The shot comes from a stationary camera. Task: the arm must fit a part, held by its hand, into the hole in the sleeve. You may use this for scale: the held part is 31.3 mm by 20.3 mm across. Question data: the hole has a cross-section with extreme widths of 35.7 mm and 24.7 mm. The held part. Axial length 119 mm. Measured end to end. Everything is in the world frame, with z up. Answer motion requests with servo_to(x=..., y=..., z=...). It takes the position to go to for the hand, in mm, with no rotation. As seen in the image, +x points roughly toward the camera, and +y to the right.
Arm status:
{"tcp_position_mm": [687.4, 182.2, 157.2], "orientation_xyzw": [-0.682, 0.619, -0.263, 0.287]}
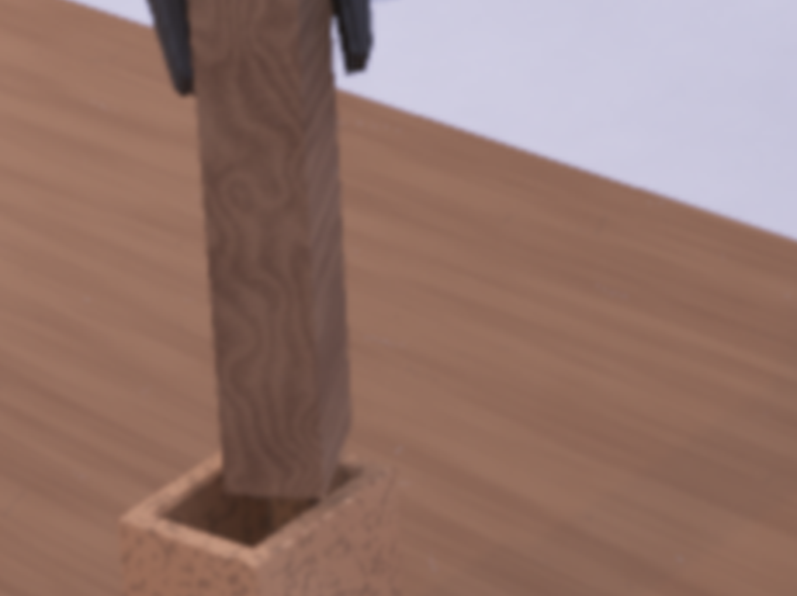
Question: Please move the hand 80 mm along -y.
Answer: servo_to(x=687.4, y=102.2, z=157.2)

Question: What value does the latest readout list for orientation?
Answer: [-0.682, 0.619, -0.263, 0.287]
